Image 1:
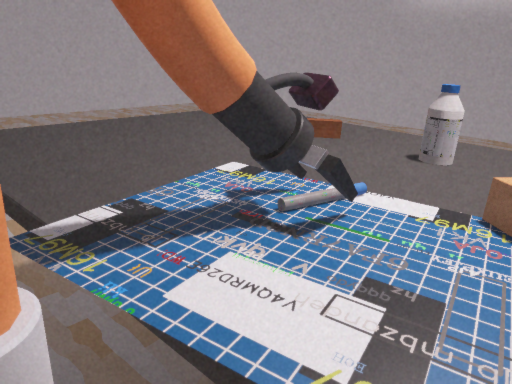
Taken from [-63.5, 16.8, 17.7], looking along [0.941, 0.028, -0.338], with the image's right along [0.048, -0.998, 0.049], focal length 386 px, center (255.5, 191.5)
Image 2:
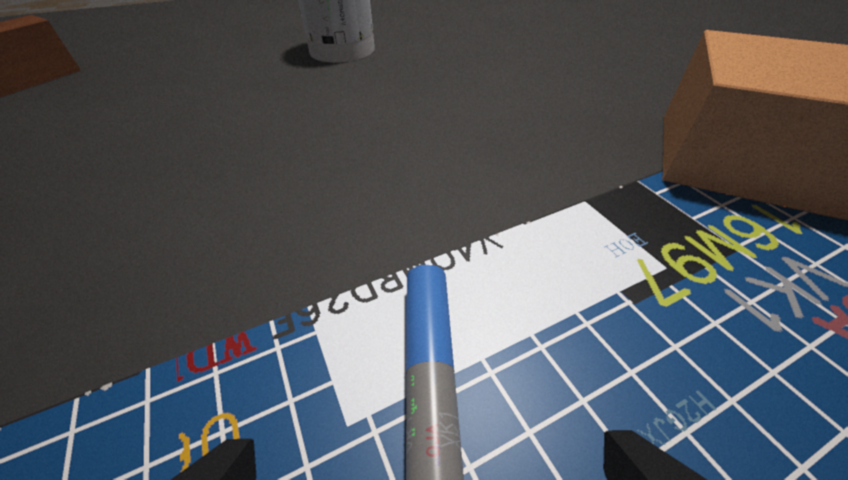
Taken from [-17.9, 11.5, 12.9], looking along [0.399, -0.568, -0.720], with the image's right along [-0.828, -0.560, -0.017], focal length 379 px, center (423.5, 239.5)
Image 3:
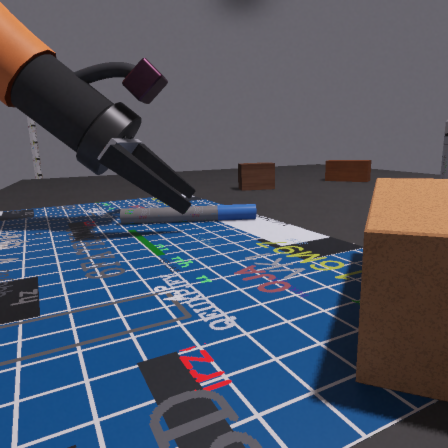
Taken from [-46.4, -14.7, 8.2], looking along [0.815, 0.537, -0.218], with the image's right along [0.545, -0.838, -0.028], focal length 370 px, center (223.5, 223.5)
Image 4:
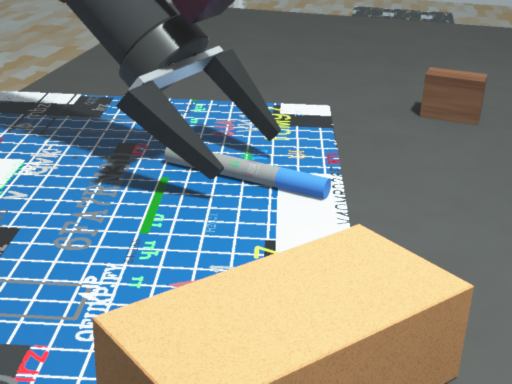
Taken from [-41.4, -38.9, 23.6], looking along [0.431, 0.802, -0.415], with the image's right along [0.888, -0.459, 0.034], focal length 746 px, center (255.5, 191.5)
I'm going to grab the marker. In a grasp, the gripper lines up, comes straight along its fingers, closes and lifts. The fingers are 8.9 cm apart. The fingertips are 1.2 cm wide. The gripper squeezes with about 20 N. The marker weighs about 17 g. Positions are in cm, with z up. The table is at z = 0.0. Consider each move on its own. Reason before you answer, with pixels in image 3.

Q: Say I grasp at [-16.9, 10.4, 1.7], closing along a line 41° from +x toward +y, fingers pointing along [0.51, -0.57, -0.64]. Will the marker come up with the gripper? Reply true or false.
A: Open fingertips: [177, 198] and [179, 212]
Their height above the table: 1.7 cm
Way in: clear.
The fingers overlap it by 0.5 cm from their tips.
They meet a corner or a slope.
That's too steep for friction to hold.
Answer: false

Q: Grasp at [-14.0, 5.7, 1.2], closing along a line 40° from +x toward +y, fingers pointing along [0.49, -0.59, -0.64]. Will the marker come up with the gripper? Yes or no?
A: Open fingertips: [226, 202] and [238, 217]
Their height above the table: 1.2 cm
Way in: clear.
The fingers overlap it by 1.4 cm from their tips.
Width at the pads: 1.5 cm
Once gripped, the pads press on it about 5° from head-on.
Weight: about 17 g
Center of mass: [189, 213]
The pads can hold that.
Answer: Yes

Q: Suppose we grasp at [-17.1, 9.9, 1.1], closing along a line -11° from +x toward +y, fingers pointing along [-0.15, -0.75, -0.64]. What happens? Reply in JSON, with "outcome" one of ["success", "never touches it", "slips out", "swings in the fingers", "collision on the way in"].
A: Open fingertips: [145, 219] and [211, 206]
Their height above the table: 1.1 cm
Way in: clear.
The fingers overlap it by 1.6 cm from their tips.
They meet a corner or a slope.
That's too steep for friction to hold.
Answer: {"outcome": "slips out"}
